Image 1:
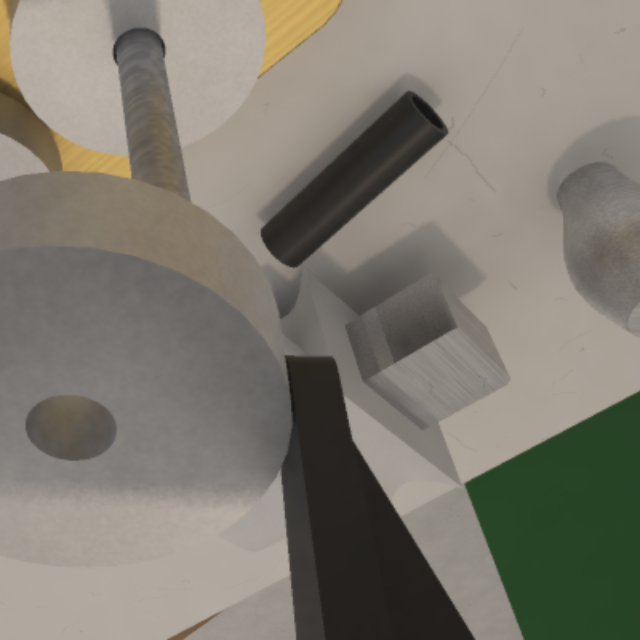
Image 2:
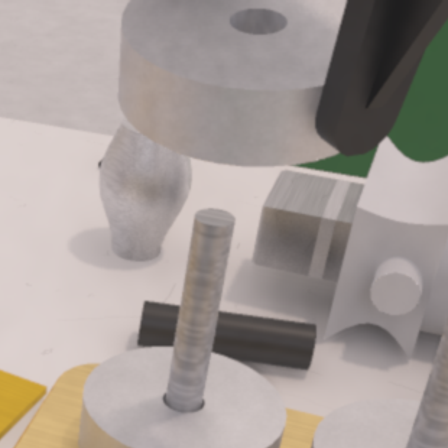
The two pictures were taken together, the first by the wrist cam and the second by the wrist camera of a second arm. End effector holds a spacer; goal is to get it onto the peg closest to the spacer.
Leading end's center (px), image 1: (81, 343)
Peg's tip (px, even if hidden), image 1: (164, 216)
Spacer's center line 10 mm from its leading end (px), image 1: (74, 405)
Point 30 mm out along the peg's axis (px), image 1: (190, 380)
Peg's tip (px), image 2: (215, 217)
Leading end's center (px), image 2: (248, 96)
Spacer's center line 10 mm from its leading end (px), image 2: (255, 41)
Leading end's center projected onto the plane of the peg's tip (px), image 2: (220, 251)
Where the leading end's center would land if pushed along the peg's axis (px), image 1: (73, 179)

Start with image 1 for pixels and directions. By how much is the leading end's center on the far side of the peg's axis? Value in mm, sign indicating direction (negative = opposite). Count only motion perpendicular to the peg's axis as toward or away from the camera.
-8.0

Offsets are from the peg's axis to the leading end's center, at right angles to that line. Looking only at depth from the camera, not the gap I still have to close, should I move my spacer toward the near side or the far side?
Toward the far side.

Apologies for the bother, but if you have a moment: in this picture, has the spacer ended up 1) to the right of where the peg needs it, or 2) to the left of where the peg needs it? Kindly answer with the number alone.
2

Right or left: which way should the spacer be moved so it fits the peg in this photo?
right

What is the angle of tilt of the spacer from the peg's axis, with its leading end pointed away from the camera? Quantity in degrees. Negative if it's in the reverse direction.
8

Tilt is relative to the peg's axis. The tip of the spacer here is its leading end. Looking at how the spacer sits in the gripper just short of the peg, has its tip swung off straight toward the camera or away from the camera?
Its tip has swung 8° away from the camera.
